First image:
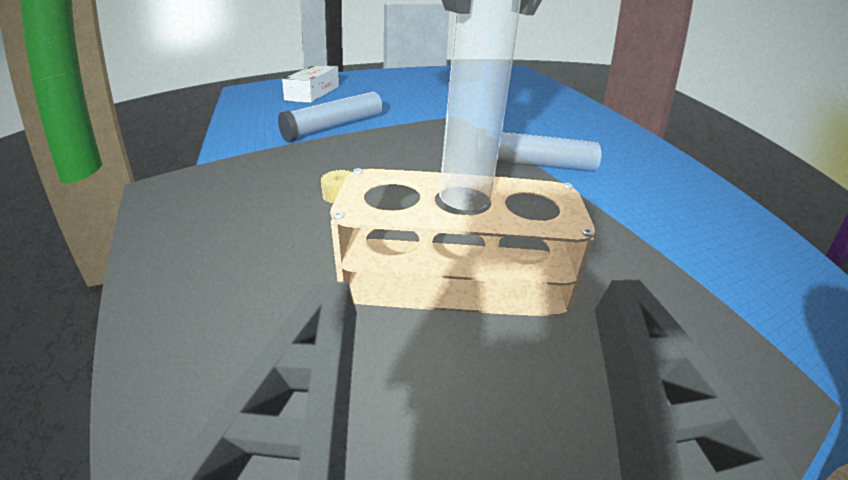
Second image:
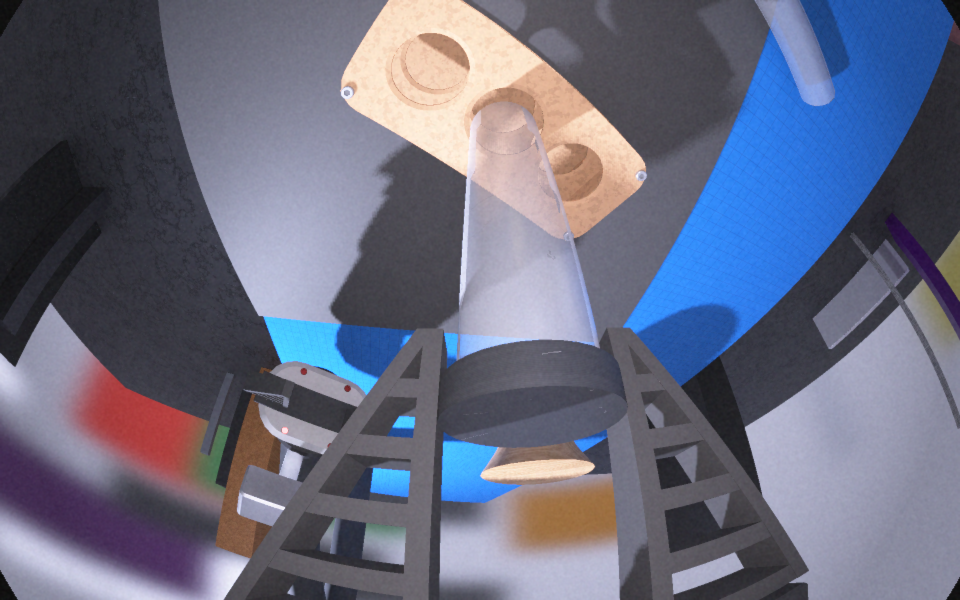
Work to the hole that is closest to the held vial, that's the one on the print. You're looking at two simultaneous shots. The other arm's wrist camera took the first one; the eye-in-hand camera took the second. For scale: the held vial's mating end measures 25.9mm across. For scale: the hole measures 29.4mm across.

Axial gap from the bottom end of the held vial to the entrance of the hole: 2.5 mm
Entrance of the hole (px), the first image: (463, 198)

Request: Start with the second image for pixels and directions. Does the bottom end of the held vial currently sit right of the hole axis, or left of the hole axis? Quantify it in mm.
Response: Left, 1.8 mm

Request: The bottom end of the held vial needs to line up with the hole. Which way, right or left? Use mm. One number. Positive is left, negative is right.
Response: -1.8
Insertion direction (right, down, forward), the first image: [-0.04, 0.80, 0.60]
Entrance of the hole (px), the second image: (506, 123)
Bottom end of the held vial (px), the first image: (464, 197)

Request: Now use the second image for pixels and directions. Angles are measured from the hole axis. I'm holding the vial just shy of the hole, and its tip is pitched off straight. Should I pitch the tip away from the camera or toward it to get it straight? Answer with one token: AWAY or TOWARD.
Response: AWAY

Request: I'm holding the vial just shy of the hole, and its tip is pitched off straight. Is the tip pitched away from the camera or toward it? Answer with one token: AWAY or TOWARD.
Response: TOWARD
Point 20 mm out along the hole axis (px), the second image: (510, 141)
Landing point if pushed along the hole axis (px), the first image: (464, 201)

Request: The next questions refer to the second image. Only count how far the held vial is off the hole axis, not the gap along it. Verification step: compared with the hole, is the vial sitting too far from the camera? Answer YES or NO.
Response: YES

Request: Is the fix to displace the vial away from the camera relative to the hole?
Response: No
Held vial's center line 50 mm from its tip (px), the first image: (476, 103)
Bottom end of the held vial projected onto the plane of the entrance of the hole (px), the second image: (503, 129)
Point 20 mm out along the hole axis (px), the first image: (466, 163)
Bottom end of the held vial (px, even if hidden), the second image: (503, 131)
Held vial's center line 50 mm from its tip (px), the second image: (512, 202)

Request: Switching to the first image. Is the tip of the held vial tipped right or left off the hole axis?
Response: Left

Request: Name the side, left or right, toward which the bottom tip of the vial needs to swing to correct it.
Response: right
